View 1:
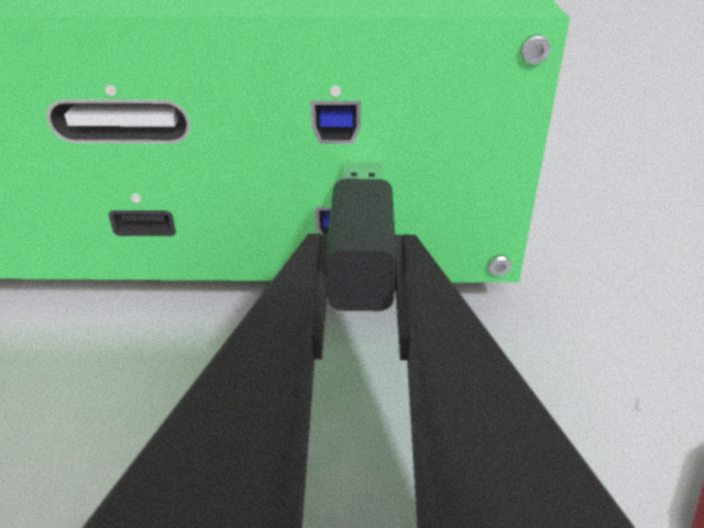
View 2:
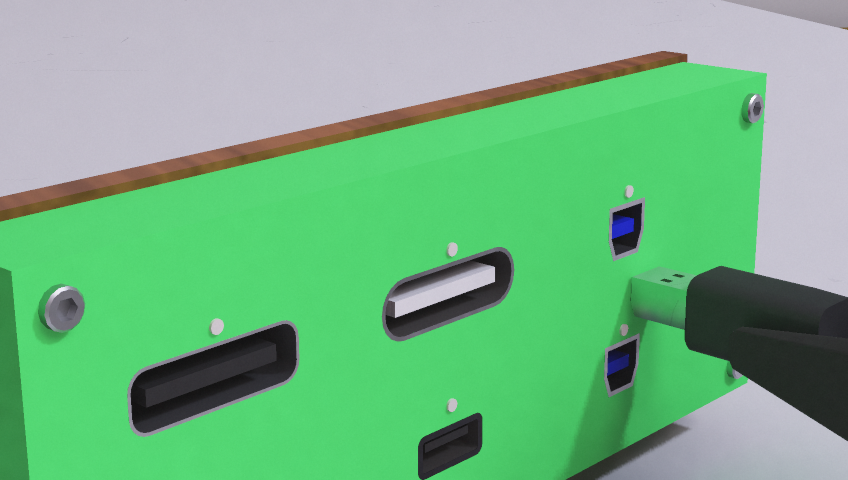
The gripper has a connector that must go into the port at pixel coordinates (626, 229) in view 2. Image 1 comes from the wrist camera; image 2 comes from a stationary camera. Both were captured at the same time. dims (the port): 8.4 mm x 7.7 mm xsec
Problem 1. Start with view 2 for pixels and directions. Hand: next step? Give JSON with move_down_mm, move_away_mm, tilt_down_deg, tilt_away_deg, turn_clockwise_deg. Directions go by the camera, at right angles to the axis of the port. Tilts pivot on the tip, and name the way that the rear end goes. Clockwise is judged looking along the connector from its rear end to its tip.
{"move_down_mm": -9.4, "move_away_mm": -9.4, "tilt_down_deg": 0, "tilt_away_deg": 1, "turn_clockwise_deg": 0}
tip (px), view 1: (363,177)
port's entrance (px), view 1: (336,122)
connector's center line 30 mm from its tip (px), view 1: (361,260)
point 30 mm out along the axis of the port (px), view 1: (329,199)
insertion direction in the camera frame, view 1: [0.02, -0.58, 0.81]
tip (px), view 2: (643,291)
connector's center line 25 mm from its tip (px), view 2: (773,325)
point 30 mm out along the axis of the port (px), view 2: (788,266)
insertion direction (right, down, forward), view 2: [-0.73, -0.19, 0.65]
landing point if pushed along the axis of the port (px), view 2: (642,291)
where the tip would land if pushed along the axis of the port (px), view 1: (363,176)
